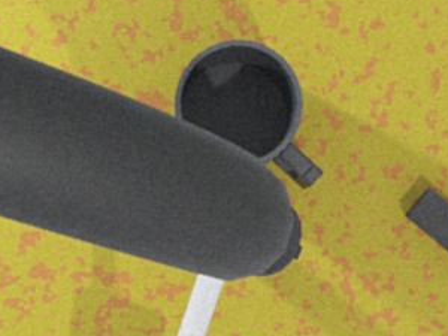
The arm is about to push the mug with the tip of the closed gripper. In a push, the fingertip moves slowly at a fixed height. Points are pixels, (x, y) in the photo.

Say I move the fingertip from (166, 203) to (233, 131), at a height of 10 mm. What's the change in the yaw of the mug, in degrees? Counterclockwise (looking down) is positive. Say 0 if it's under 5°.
0
